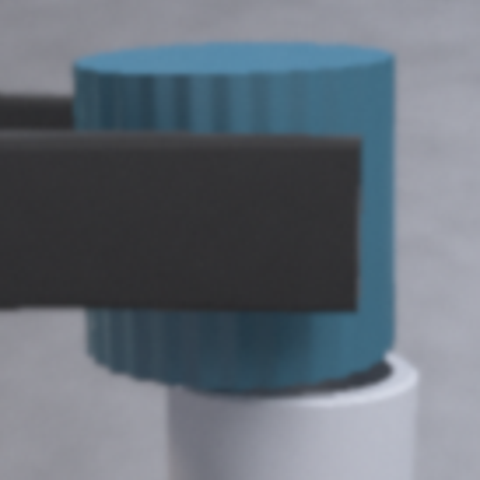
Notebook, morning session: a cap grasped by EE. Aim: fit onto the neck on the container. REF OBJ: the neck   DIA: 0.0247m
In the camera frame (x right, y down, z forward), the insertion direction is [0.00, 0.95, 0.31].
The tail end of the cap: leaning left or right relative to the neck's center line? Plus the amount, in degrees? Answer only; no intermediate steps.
Left, 1°
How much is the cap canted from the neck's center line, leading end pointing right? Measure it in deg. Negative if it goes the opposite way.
1
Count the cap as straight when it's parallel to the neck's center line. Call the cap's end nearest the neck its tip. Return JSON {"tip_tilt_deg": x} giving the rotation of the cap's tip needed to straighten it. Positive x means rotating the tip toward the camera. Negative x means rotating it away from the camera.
{"tip_tilt_deg": 3}
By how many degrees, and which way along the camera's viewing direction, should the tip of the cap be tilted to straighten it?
3° toward the camera
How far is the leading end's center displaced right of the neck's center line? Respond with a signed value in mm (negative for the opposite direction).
-5.0
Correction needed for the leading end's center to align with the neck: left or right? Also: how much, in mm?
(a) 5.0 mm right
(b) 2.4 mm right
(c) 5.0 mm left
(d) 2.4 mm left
a
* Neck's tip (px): (291, 367)
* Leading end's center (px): (240, 342)
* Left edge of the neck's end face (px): (171, 366)
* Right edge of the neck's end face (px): (411, 368)
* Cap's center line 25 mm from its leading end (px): (234, 89)
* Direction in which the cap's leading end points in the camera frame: [0.03, 0.94, 0.35]
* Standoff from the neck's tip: 2.3 mm
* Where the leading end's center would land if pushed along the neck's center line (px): (240, 365)
